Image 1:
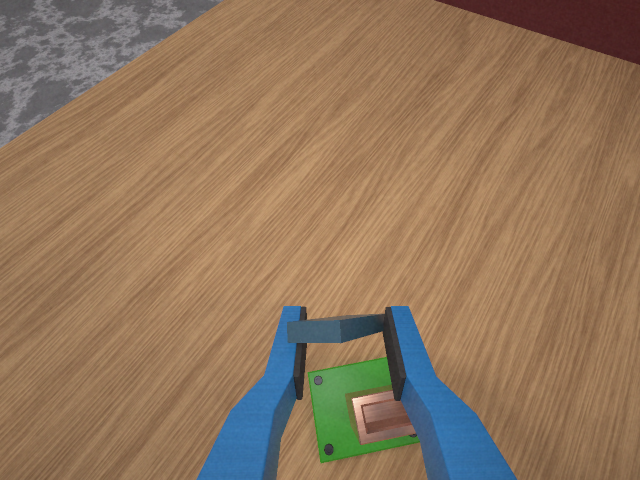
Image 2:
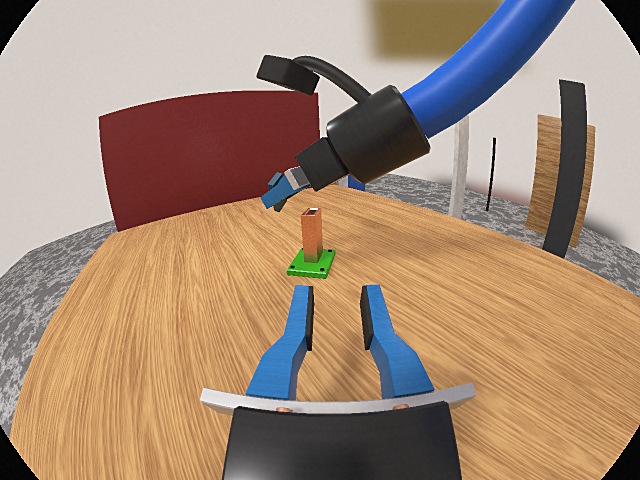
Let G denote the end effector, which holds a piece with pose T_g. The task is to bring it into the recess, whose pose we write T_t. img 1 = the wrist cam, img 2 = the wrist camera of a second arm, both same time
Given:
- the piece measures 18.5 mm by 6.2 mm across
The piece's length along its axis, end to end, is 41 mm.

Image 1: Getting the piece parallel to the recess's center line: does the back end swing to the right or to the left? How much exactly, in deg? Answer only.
30 deg right

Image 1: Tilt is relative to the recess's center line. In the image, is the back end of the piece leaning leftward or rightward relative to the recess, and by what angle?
Leftward, 30°

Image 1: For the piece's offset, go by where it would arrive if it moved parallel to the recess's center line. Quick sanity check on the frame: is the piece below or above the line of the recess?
Above

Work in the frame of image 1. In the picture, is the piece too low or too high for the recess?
It's too high in the picture.

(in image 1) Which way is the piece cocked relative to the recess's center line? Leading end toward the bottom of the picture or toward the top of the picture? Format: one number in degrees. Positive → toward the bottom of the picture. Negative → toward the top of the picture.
-13

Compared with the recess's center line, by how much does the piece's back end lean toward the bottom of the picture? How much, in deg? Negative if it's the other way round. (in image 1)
+13

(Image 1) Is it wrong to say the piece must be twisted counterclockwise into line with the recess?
No

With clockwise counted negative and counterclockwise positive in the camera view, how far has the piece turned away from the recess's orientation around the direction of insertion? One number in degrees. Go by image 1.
-11°

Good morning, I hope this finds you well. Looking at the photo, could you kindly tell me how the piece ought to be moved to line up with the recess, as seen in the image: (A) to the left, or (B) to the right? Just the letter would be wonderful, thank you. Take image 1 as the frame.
B

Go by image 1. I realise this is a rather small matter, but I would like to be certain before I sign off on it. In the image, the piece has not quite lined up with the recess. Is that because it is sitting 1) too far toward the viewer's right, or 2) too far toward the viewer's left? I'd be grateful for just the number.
2
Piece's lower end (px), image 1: (366, 322)
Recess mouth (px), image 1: (391, 413)
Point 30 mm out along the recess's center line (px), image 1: (411, 423)
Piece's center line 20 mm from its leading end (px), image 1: (344, 326)
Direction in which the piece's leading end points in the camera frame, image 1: [0.52, 0.14, 0.84]
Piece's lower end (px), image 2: (280, 205)
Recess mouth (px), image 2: (311, 211)
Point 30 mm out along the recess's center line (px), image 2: (309, 184)
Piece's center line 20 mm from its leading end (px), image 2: (278, 193)
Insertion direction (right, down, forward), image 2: [0.04, 0.91, 0.40]
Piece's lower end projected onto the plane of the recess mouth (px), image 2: (281, 211)
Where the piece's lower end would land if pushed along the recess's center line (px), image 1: (365, 325)
